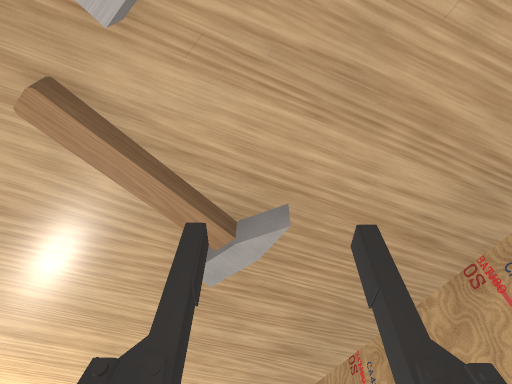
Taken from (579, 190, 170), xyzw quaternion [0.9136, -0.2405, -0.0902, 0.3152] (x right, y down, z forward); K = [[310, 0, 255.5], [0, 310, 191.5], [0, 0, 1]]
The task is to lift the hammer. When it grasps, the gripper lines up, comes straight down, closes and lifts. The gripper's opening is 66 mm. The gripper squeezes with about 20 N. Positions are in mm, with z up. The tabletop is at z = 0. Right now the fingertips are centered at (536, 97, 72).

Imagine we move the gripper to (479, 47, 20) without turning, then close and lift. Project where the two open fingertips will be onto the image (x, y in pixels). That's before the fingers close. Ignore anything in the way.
(191, 251) and (282, 252)

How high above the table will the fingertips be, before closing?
20 mm

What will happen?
It's held firmly, and lifts cleanly.

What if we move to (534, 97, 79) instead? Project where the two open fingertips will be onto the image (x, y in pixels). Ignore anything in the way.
(201, 247) and (351, 249)

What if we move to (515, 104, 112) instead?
(131, 321) and (315, 324)
